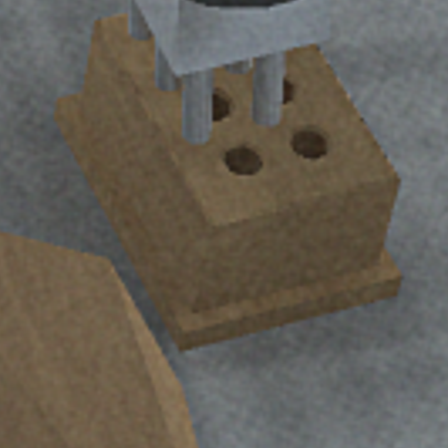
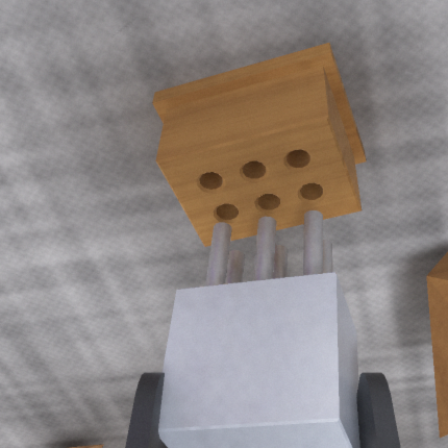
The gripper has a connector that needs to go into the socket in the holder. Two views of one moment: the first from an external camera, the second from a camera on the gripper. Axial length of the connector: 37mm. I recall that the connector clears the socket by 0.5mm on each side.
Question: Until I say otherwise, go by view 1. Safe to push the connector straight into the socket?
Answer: Not yet. Tilt the connector's back end 6° right, pivoting on its tip. Roll it 4° counterclockwise, as seen from its back end. Move the connector 5 mm right and 4 mm away from the camera. Then push it straight in.
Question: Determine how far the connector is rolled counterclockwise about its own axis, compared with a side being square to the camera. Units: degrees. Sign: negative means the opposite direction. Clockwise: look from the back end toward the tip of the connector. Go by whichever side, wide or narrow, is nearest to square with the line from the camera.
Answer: +24
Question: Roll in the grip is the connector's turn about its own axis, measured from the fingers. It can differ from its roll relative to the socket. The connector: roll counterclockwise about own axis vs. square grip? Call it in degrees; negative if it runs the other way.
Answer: +15
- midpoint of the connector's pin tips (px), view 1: [203, 72]
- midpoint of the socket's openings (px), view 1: [244, 96]
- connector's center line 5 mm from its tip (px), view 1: [204, 40]
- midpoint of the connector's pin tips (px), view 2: [273, 236]
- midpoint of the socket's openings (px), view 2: [261, 188]
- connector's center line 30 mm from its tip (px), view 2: [263, 404]
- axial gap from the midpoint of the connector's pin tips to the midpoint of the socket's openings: 6 mm
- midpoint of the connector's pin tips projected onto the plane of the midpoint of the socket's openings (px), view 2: [273, 211]
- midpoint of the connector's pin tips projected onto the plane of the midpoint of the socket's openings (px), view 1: [195, 109]
